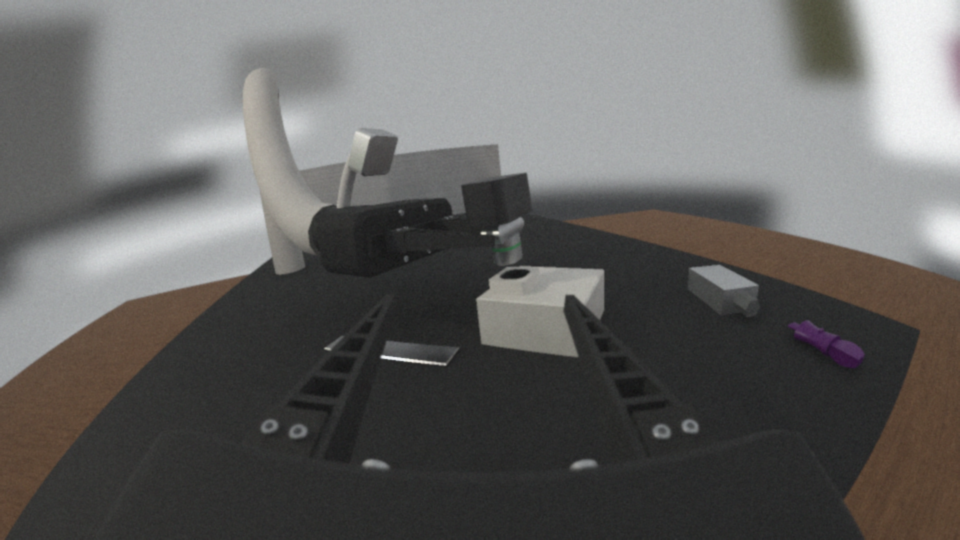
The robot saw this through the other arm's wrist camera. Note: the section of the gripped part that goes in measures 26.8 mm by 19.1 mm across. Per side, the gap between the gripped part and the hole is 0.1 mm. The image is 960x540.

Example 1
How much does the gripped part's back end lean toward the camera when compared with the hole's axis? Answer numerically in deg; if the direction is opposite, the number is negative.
1
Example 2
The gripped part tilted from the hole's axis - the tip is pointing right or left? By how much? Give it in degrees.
4° right
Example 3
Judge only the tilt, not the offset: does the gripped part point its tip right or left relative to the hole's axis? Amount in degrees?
4° right
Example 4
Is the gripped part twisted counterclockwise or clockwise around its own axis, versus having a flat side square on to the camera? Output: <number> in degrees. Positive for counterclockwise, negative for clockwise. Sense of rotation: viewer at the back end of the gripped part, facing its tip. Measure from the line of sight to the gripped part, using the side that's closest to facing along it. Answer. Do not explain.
-29
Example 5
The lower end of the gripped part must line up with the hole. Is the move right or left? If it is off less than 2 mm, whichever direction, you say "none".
Right
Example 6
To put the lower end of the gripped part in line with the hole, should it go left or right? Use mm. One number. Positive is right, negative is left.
4
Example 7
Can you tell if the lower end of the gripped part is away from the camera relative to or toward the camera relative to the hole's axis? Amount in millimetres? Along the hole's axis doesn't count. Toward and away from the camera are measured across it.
Hard to tell from this view: probably between 5 mm toward and 7 mm away. A closer look or another angle would help.
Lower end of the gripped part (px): (508, 260)
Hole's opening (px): (515, 273)
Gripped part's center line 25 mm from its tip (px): (503, 229)
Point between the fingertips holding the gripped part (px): (507, 235)
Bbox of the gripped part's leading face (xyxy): [495, 255, 521, 265]
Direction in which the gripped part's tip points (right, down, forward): [0.17, 0.94, 0.29]
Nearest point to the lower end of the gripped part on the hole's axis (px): (513, 260)
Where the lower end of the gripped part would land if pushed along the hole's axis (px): (509, 273)
